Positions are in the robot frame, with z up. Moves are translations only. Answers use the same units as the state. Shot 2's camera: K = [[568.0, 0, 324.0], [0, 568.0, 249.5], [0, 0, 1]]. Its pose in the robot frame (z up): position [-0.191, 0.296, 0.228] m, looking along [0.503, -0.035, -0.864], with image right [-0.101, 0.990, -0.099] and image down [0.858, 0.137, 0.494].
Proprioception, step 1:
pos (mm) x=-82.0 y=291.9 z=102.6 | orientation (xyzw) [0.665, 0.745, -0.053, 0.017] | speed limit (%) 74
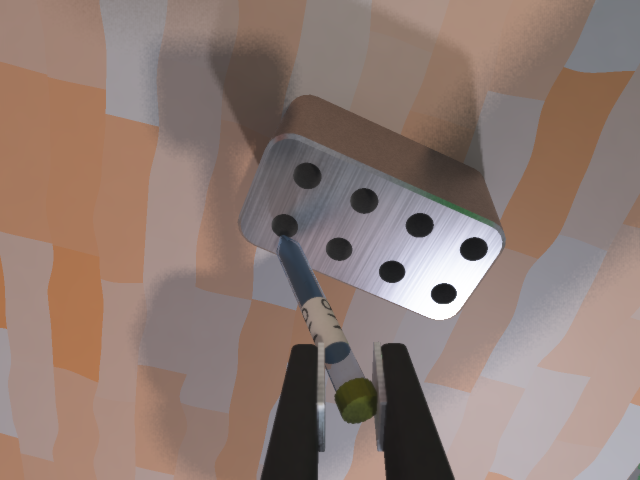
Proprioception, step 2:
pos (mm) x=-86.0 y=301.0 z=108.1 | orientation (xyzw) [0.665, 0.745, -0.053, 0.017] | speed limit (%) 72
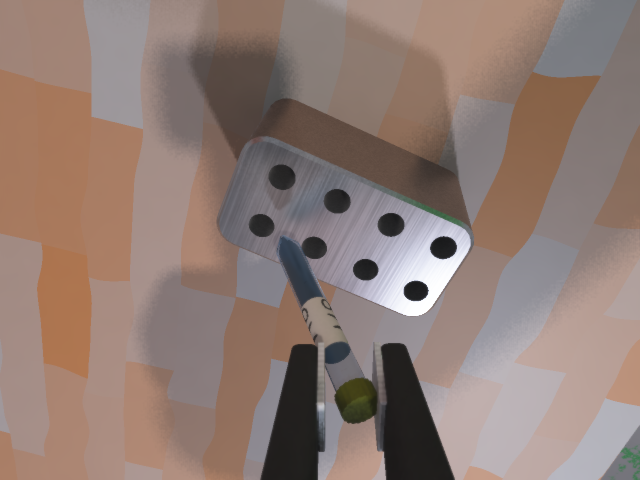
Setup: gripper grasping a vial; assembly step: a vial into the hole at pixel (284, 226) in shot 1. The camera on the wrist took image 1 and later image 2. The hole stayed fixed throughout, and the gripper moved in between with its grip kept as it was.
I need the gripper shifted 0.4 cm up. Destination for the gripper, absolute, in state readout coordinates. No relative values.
x=-86.0 y=301.0 z=112.1

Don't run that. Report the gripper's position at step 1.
x=-82.0 y=291.9 z=102.6
